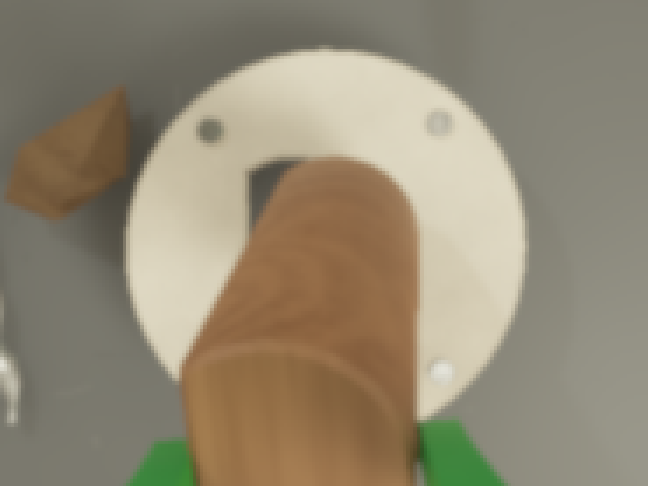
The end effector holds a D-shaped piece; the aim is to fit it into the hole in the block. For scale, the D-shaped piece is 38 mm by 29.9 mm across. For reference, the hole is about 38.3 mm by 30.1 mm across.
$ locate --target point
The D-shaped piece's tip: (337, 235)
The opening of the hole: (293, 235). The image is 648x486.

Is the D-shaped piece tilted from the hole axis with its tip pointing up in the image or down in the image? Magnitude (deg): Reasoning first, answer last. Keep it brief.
Tip at (337, 235)
50 mm back along its center line: (319, 302)
If it were straight, that would be at (360, 271)
The difference has a component of 31.6 px down in the image
At about 5.19 px/mm, that's 31.6 / 5.19 = 6.1 mm
Its rear end leans asin(6.1 / 50) = 7° that way, so its tip points up in the image
=> Up, 7°
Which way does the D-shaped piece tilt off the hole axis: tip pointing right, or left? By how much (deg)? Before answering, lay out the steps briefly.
Tip at (337, 235)
50 mm back along its center line: (319, 302)
If it were straight, that would be at (360, 271)
The difference has a component of 40.3 px left
At about 5.27 px/mm, that's 40.3 / 5.27 = 7.6 mm
Its rear end leans asin(7.6 / 50) = 9° that way, so its tip points right
=> Right, 9°
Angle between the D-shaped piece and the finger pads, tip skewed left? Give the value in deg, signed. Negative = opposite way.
-6
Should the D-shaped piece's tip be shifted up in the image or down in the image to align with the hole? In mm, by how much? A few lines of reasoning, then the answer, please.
Tip at (337, 235), hole at (293, 235)
Gap along the axis ≈ 20.6 mm
Pushed straight in, it lands at (330, 224)
Its miss has a component of 10.6 px up in the image
Scale that way ≈ 3.99 px/mm
Offset = 10.6 / 3.99 = 2.7 mm
=> Down, 2.7 mm
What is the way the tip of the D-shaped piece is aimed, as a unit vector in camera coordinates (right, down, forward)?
[0.08, -0.35, 0.93]
